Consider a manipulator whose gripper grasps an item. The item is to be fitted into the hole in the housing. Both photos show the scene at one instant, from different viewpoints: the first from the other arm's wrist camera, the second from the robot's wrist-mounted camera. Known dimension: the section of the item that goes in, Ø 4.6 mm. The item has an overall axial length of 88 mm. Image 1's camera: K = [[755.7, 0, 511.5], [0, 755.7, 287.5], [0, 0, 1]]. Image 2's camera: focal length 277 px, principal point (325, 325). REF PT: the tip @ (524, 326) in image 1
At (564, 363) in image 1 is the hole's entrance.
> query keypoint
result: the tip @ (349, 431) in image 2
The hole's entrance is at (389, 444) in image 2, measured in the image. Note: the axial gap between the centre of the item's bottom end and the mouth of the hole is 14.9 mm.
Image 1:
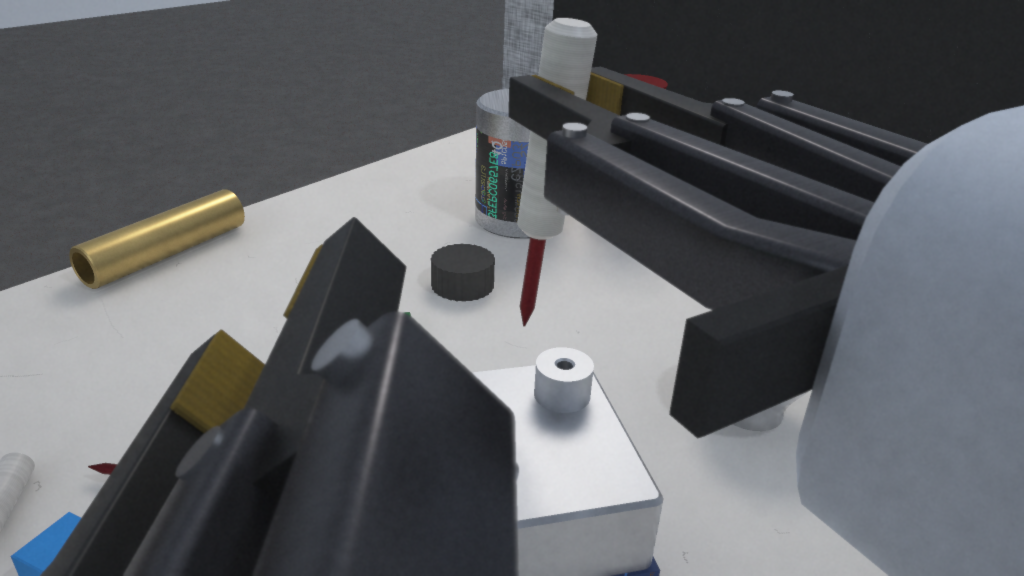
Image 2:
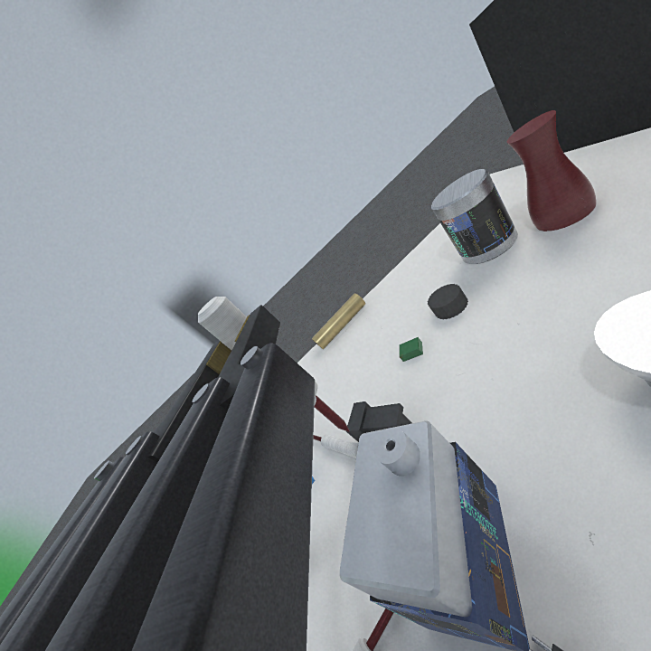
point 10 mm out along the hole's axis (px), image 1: (567, 337)
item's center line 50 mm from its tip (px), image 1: (548, 170)
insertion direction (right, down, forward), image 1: [-0.04, 0.87, 0.50]
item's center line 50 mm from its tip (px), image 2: (281, 370)
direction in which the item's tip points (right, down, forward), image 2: [0.59, 0.67, 0.45]
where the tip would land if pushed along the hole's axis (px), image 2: (366, 446)
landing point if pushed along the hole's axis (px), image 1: (522, 366)

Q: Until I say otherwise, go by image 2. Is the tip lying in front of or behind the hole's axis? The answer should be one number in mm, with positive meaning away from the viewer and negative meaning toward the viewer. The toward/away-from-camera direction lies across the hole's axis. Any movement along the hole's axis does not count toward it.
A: 11

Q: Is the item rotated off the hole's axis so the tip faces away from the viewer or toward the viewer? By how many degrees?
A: away, 5°

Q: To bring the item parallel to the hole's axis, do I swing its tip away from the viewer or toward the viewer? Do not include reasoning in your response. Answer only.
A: toward
